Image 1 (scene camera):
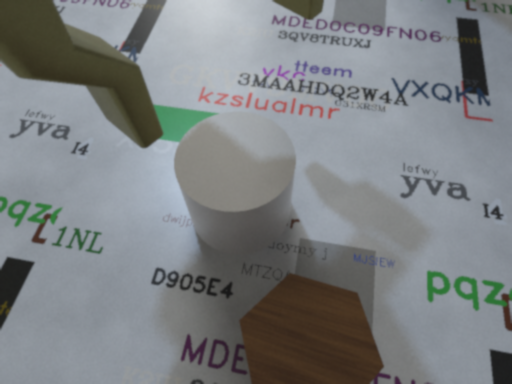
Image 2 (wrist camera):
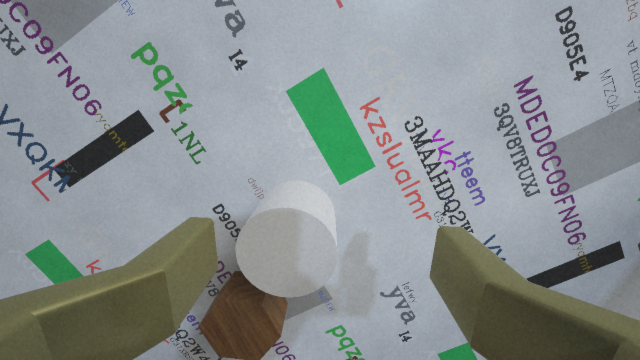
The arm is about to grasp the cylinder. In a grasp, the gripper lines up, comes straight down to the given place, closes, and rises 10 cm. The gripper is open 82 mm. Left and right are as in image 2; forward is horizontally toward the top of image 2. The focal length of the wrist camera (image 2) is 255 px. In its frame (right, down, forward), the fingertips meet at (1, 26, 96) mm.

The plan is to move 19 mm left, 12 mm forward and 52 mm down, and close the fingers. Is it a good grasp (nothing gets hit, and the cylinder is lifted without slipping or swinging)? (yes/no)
no

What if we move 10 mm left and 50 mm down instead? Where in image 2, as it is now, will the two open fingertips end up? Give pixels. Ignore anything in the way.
(234, 199) and (379, 203)

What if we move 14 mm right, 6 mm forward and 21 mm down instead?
(265, 209) and (448, 215)

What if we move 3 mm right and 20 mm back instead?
(228, 290) and (433, 299)

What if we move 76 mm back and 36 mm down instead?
(256, 324) and (392, 330)
